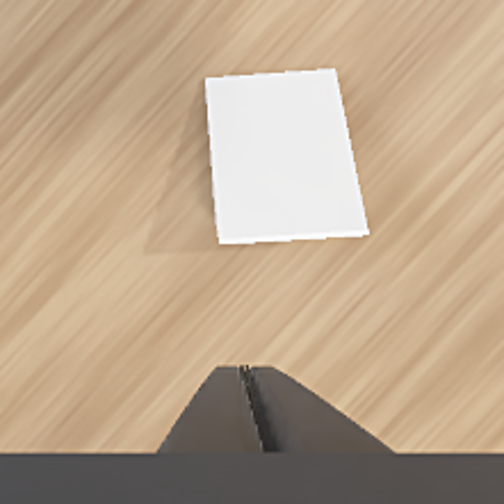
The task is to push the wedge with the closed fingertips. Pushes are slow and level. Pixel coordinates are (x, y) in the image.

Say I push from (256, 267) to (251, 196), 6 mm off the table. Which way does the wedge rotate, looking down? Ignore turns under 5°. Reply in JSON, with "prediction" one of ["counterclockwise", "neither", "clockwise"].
{"prediction": "clockwise"}

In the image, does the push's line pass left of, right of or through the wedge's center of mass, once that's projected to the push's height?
Left of it

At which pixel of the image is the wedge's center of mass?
(280, 171)

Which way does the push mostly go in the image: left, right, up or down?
up
